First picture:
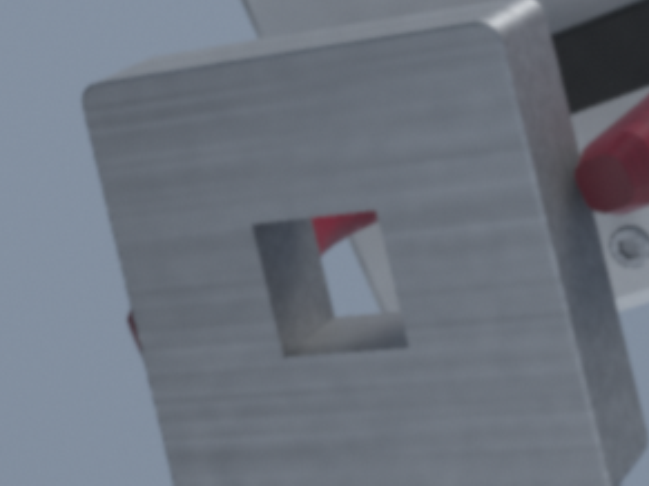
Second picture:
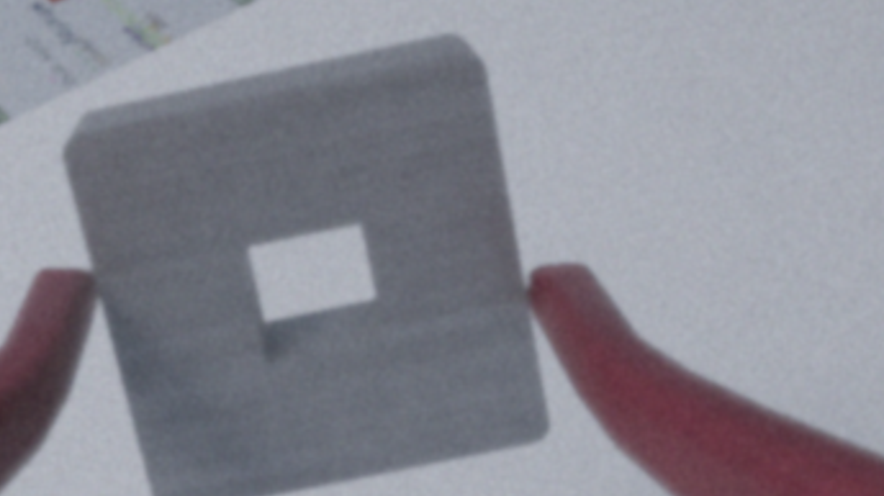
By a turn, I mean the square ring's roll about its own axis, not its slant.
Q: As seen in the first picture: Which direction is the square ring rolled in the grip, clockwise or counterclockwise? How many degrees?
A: 12° clockwise

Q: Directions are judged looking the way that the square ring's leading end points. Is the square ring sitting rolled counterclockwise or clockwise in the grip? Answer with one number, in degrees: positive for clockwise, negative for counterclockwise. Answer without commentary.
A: -12

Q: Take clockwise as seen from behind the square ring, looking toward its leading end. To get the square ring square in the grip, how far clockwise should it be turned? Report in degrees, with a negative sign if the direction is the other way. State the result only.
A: 12
